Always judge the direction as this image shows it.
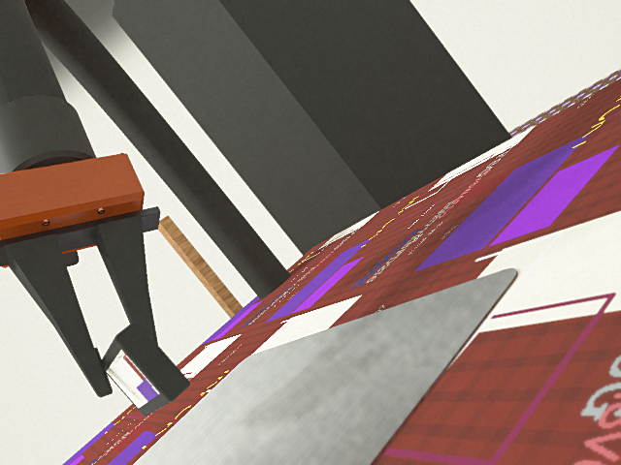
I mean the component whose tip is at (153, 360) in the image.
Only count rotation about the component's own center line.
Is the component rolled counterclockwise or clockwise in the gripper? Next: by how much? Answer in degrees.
22.1 degrees counterclockwise
